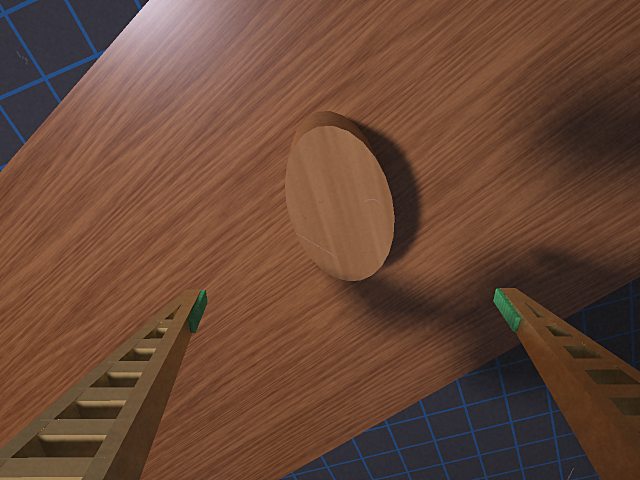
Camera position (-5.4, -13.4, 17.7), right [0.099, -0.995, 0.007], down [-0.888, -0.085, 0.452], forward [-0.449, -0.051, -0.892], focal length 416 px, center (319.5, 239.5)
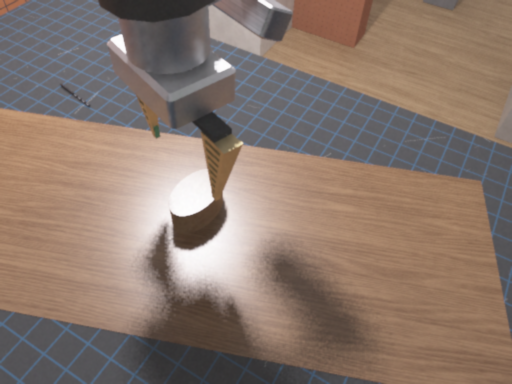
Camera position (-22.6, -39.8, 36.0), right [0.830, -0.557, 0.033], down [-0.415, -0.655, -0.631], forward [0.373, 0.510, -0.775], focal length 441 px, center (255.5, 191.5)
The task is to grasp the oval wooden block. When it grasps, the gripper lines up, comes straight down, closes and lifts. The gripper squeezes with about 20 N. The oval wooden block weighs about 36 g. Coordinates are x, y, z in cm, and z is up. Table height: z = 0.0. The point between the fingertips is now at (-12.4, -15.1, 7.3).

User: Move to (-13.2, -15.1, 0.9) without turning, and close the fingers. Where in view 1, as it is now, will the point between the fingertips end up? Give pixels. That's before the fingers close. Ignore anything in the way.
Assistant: (338, 229)

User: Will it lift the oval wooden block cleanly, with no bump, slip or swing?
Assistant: Yes

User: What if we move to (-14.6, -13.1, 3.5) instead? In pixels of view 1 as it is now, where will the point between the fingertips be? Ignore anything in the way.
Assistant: (288, 281)

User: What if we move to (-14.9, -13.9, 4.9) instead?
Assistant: (308, 312)
